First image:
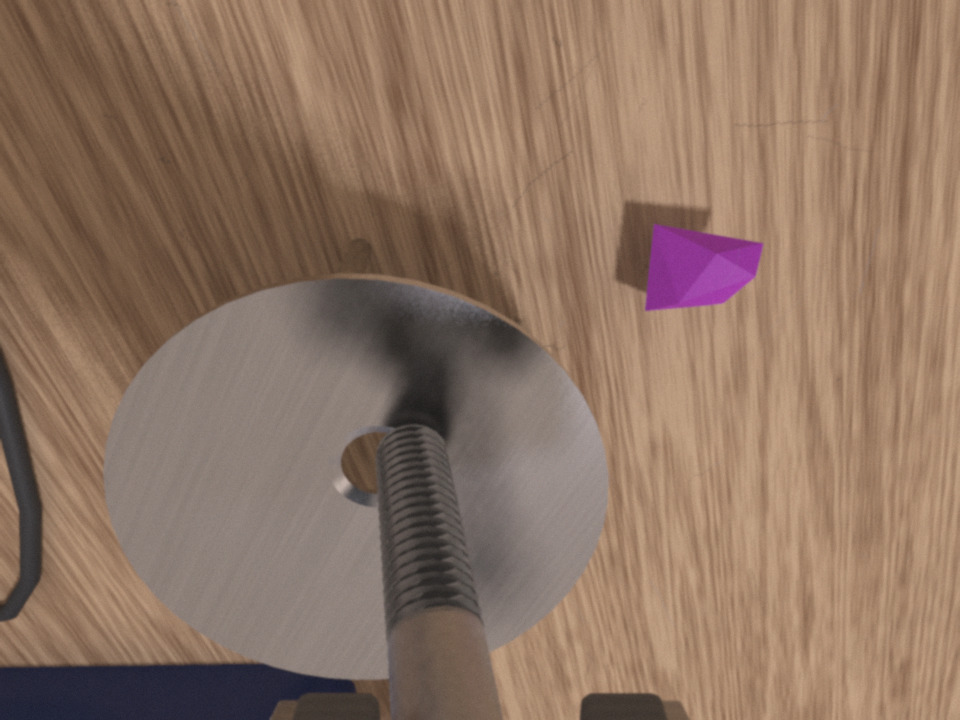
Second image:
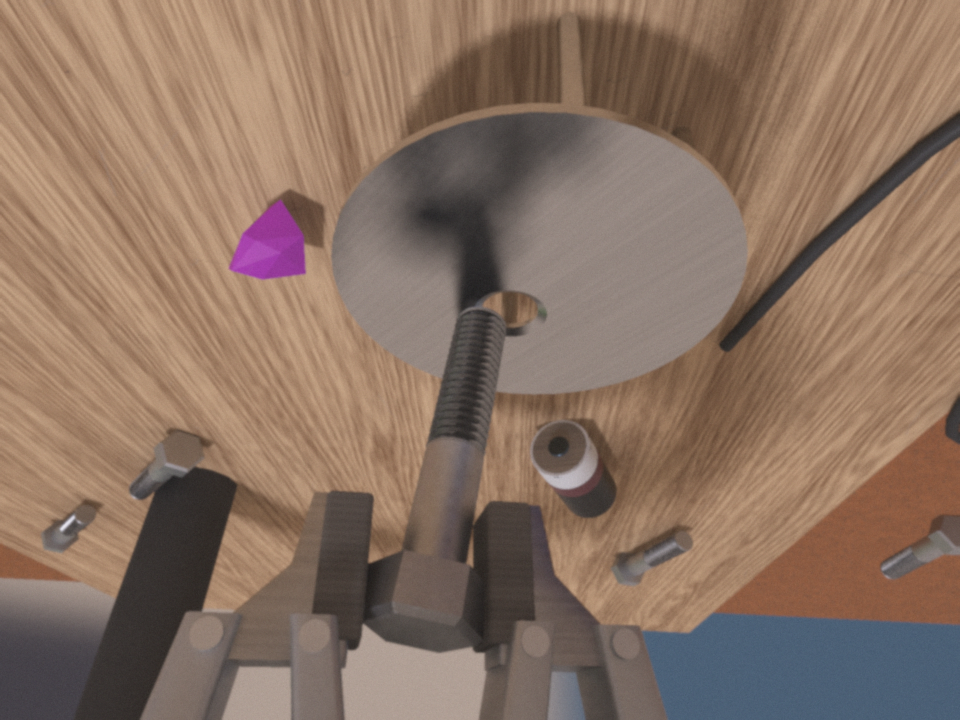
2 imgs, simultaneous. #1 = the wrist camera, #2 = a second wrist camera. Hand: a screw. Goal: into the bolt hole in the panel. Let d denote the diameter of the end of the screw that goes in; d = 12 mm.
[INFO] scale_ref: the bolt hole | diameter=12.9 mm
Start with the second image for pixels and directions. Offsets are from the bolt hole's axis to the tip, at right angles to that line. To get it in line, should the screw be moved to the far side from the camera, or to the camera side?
To the camera side, 2.7 mm.
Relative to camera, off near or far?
Far
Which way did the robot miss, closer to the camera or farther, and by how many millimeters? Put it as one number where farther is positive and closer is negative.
+2.7 mm
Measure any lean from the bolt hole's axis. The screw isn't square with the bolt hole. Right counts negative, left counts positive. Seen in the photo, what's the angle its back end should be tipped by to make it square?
-5°
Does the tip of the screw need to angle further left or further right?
Further left
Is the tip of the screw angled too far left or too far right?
Too far right
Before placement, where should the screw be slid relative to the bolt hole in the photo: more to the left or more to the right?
It should be slid more to the right.
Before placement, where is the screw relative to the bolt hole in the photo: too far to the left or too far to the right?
It's too far to the left.
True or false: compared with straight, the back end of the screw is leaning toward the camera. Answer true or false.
true
